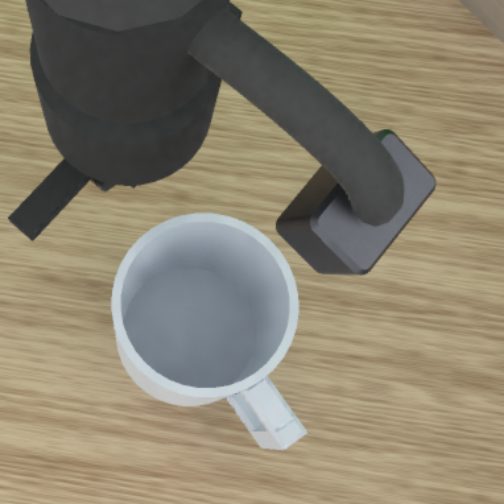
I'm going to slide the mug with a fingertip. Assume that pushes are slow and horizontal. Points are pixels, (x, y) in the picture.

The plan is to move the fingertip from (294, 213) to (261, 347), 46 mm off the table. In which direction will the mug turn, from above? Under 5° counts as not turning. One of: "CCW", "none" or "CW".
CW

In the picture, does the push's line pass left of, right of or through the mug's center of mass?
Right of it
